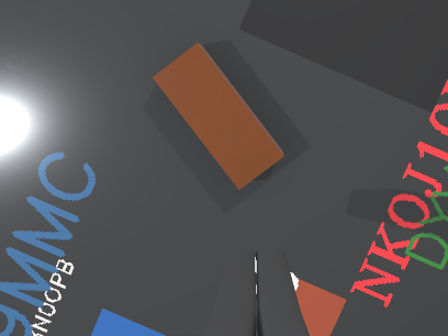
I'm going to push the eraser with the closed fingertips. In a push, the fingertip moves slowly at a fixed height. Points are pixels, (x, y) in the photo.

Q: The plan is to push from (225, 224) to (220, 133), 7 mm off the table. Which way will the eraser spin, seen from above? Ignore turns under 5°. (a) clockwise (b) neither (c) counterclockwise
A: c
